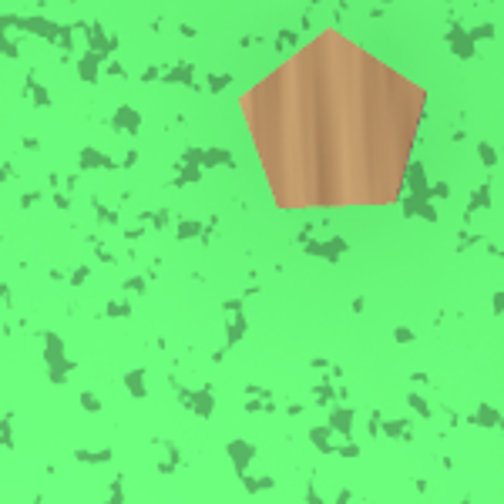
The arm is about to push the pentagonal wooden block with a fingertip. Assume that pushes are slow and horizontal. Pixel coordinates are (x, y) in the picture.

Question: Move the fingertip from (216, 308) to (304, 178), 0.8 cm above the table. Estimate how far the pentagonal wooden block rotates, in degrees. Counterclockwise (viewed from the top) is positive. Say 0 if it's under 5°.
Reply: 0

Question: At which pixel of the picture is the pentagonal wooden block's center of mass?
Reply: (336, 127)
